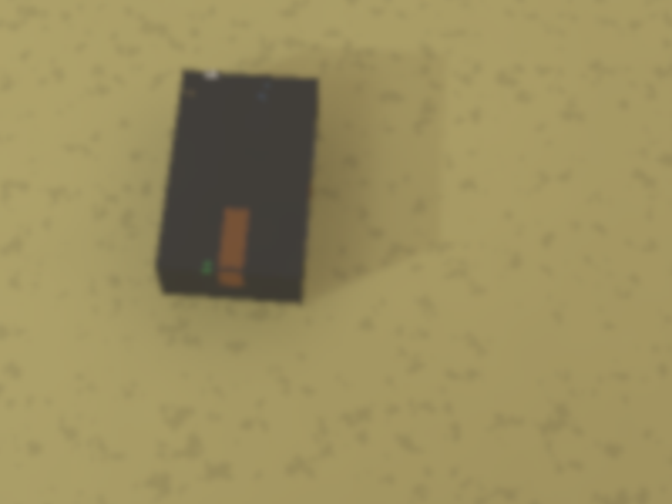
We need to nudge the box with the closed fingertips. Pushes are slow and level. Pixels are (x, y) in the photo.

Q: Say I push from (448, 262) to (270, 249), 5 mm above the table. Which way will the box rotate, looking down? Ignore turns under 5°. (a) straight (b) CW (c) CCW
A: b
